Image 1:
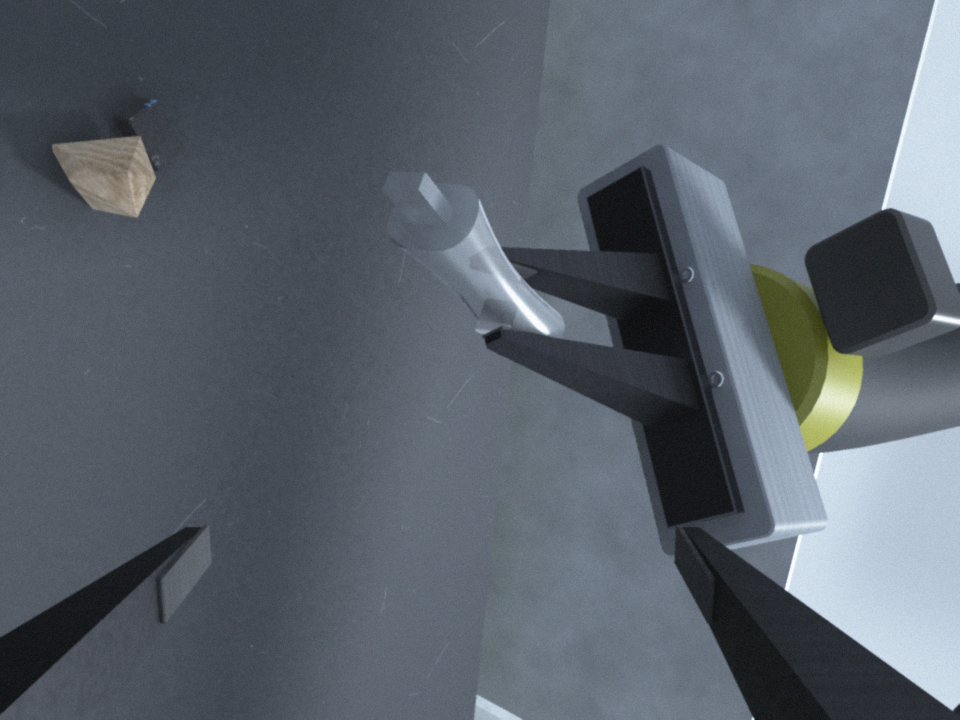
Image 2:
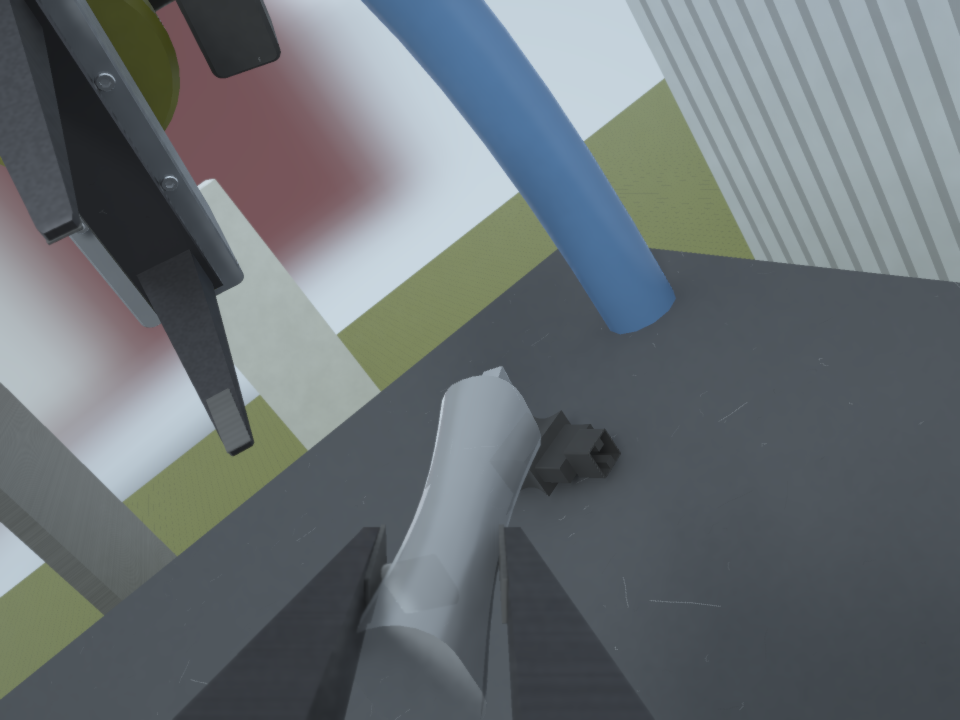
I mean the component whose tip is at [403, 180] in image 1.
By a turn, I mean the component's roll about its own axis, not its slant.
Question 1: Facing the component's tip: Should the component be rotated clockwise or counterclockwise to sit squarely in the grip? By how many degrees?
26 deg counterclockwise
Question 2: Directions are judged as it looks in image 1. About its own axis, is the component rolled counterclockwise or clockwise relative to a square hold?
clockwise
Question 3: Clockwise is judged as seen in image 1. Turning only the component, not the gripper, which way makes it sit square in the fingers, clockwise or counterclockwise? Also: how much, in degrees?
26 deg counterclockwise
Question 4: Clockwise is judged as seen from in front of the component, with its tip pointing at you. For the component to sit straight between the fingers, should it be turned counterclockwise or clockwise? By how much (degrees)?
26 deg counterclockwise
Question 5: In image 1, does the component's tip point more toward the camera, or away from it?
toward
